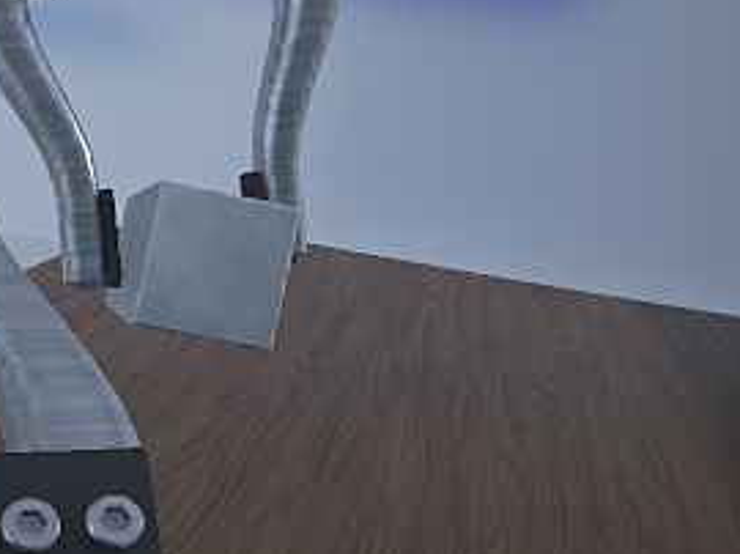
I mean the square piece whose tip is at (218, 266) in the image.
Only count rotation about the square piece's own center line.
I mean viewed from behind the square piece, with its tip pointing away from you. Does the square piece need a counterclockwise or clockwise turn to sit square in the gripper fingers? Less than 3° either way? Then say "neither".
Clockwise
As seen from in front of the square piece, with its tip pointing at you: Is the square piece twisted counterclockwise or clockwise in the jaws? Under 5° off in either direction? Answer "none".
Clockwise
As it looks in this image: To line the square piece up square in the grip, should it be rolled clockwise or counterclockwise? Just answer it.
Counterclockwise
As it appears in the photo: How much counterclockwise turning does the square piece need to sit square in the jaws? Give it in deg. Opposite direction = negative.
18
